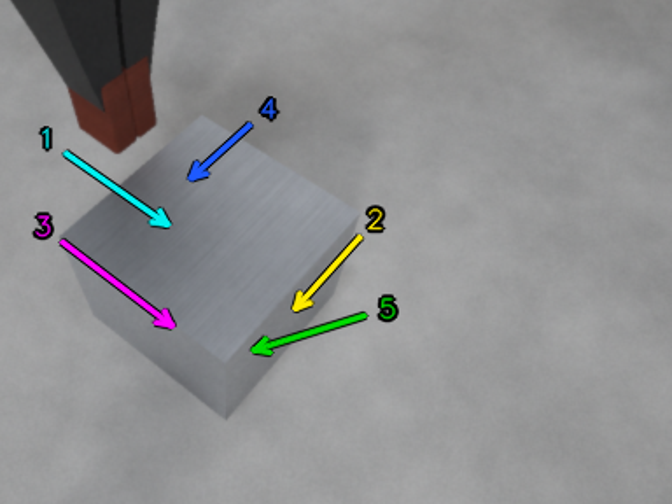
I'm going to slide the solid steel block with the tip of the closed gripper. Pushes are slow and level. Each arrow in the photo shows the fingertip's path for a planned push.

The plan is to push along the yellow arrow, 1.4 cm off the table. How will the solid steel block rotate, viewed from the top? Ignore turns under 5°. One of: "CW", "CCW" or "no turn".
CW
